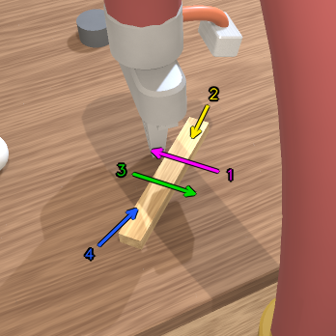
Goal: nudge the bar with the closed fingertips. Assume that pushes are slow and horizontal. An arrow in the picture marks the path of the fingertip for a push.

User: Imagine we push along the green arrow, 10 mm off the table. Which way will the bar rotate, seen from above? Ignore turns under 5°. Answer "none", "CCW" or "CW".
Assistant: CCW
